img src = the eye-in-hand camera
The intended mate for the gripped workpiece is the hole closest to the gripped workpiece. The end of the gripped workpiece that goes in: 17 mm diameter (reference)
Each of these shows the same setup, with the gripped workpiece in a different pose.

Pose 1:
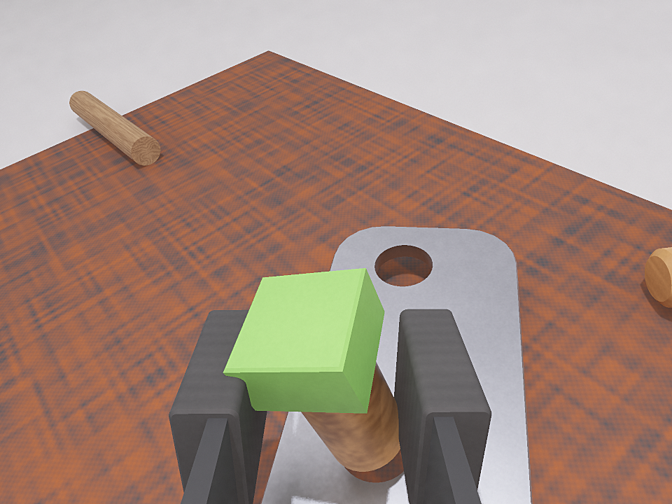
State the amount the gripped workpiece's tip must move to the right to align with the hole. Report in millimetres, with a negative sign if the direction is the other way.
1.1

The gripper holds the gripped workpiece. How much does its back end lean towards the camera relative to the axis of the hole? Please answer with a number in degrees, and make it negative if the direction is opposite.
-4
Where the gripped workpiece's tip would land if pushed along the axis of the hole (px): (372, 452)

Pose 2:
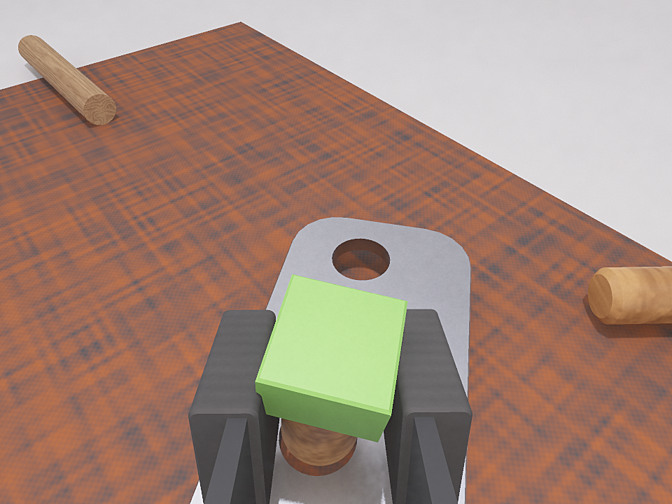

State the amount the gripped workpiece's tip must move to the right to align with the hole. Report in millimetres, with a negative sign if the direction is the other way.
-0.3

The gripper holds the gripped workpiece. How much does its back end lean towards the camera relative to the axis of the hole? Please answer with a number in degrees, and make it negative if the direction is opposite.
6
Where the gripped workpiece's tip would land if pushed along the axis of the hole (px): (319, 435)

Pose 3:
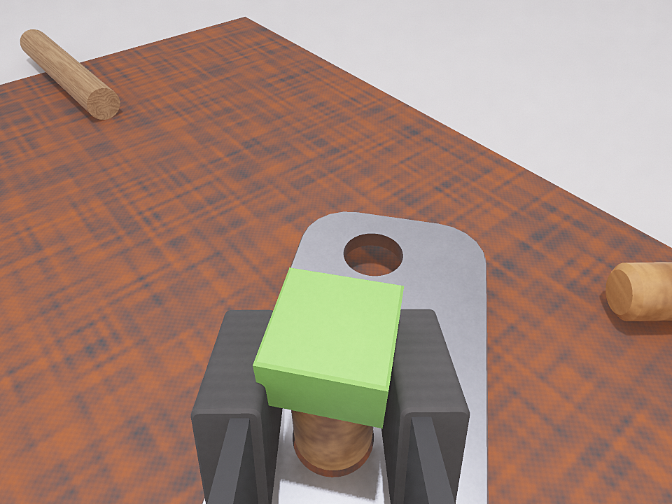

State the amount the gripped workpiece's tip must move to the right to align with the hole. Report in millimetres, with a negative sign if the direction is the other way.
0.0

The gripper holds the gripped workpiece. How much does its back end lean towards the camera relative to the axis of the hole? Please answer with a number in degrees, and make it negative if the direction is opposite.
0
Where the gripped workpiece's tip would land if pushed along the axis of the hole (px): (333, 435)

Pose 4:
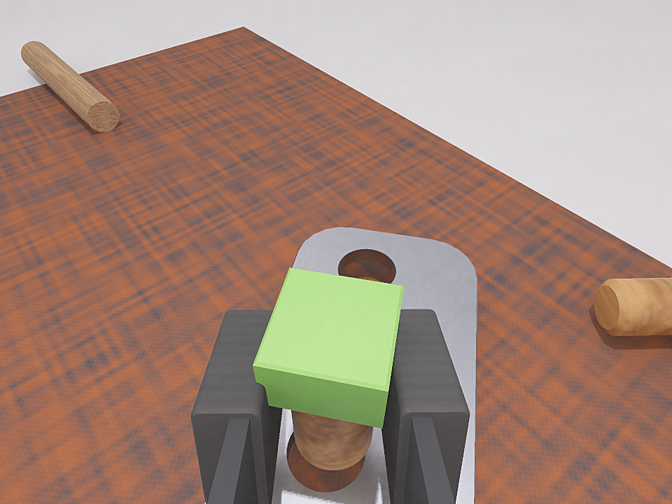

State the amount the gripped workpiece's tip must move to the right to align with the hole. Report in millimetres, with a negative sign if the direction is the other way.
-1.7

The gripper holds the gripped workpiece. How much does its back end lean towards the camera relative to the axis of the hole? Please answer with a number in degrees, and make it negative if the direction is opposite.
0
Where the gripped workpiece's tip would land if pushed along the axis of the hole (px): (333, 446)

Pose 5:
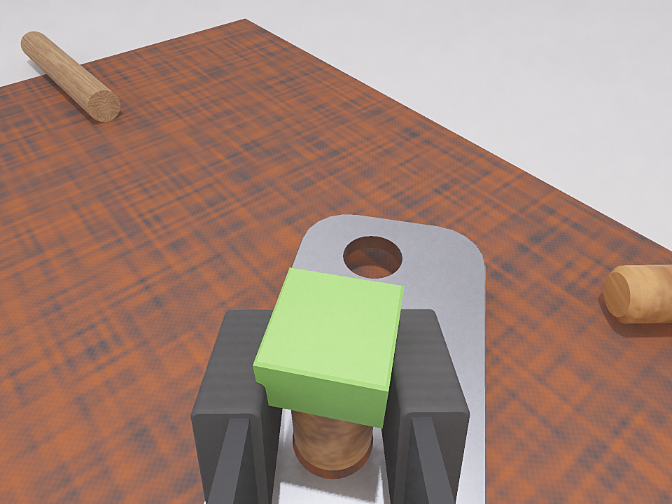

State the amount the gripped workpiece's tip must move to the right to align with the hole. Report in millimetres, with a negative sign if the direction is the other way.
0.0

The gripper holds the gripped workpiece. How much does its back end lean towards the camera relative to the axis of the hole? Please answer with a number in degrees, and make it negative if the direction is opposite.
0
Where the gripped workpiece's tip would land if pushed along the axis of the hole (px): (333, 437)
